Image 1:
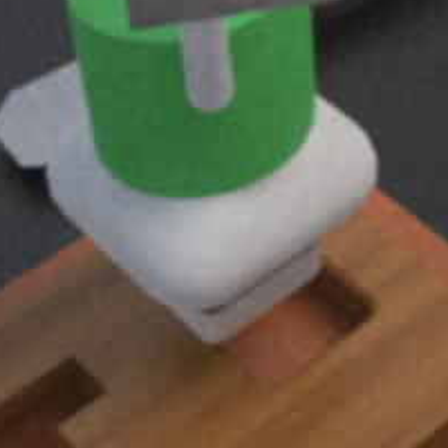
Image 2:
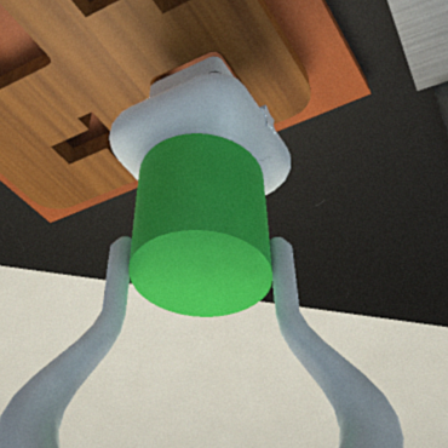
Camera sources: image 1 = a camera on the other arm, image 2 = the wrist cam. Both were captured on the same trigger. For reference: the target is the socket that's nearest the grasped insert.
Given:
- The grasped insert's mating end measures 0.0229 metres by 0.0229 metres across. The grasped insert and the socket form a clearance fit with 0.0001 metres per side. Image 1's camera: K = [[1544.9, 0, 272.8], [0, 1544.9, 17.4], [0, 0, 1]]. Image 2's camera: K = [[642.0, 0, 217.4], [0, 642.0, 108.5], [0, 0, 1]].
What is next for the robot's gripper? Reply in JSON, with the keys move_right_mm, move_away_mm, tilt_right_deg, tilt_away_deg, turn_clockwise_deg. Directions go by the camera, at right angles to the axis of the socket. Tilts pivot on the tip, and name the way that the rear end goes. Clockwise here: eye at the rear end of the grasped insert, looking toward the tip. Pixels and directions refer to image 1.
{"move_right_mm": 7.9, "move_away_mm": 0.6, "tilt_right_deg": 0, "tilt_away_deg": 0, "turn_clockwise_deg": 0}
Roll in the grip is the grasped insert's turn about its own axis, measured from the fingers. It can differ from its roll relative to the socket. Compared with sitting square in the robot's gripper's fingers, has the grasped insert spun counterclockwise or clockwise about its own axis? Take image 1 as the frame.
Counterclockwise
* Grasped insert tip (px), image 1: [223, 268]
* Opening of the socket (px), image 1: [277, 304]
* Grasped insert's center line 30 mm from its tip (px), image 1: [206, 131]
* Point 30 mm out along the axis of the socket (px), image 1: [266, 174]
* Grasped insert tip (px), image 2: [202, 95]
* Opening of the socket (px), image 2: [202, 92]
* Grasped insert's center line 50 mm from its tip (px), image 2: [201, 236]
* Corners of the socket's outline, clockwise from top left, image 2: [150, 82], [216, 51], [253, 103], [189, 130]
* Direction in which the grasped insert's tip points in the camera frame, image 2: [-0.01, -0.66, 0.75]
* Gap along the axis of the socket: 0.0107 m
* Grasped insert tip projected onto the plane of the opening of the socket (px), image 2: [202, 72]
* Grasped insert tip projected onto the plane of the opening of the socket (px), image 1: [229, 312]
